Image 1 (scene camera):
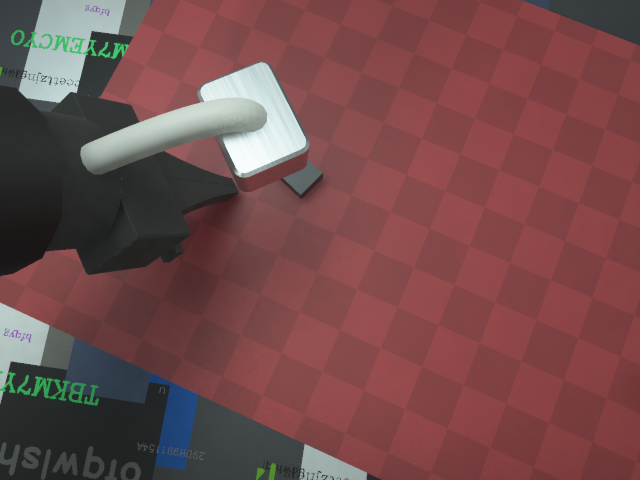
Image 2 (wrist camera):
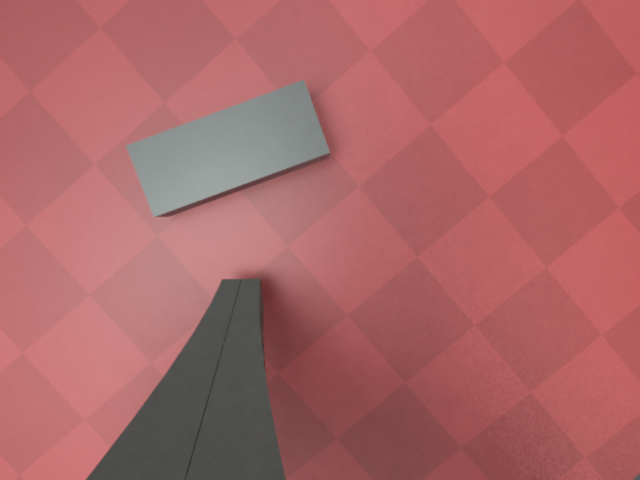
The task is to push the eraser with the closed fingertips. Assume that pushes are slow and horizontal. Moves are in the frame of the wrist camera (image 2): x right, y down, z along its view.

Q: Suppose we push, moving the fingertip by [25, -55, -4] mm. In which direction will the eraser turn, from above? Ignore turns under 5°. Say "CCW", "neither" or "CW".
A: CCW

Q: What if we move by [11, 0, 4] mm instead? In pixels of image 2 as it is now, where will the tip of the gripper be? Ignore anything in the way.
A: [281, 289]

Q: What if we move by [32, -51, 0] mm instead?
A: [346, 127]
